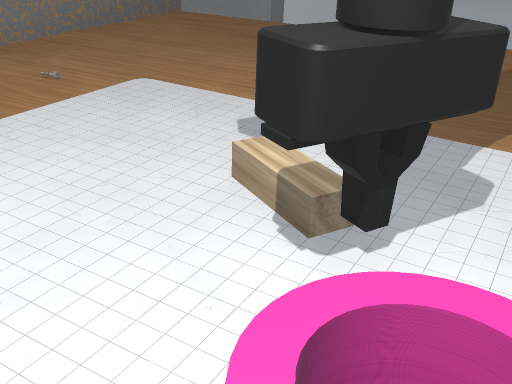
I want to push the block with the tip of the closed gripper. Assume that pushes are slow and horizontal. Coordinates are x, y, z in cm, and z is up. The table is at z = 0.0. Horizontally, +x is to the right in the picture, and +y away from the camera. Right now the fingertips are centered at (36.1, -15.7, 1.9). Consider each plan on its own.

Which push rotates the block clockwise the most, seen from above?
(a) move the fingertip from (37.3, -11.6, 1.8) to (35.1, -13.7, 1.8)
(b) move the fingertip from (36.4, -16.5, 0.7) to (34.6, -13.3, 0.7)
(a)

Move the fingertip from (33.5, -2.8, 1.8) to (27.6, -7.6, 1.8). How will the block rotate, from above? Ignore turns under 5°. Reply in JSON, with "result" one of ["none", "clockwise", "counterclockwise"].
{"result": "counterclockwise"}

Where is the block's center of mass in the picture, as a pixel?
(288, 180)

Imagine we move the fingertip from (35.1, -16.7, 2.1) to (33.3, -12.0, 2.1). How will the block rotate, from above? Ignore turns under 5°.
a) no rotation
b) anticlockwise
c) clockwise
a

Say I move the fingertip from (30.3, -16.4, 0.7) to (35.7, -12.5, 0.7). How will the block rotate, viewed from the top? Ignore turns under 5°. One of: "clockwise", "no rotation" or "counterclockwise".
counterclockwise

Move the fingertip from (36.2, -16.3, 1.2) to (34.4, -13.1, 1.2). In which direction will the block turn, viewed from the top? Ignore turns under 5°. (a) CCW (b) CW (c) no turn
c

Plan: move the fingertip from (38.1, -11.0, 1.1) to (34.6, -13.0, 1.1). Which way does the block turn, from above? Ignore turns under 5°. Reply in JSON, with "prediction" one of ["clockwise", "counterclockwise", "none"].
{"prediction": "clockwise"}

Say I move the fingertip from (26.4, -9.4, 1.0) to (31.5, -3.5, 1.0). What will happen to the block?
It slides, and turns clockwise by about 40° (seen from above).
